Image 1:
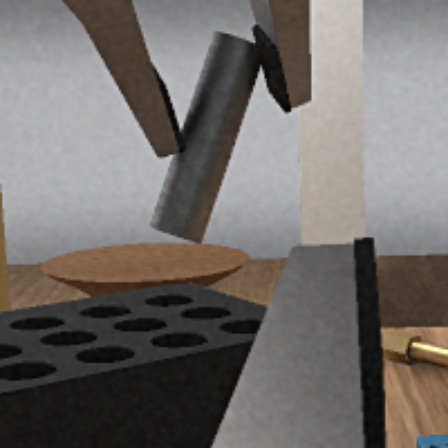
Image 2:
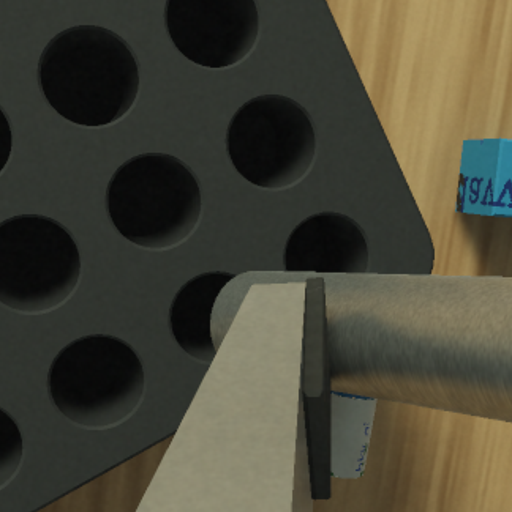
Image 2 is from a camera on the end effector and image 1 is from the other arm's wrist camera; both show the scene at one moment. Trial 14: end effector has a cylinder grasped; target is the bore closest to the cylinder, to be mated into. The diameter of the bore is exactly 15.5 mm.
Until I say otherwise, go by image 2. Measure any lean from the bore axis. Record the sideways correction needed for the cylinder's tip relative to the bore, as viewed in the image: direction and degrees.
Right, 21°
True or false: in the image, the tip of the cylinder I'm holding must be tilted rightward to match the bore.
True
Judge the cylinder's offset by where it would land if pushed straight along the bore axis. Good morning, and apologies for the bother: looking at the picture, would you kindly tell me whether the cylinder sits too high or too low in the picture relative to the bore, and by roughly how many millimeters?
Too high, by 3.9 mm
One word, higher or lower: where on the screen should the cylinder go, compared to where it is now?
lower
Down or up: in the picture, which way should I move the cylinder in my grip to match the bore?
down
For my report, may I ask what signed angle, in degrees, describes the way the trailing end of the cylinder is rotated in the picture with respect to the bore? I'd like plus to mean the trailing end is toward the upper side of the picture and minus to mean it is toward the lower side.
+4°
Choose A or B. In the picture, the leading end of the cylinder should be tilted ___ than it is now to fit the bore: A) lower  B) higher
B
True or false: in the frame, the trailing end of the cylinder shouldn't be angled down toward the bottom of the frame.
False
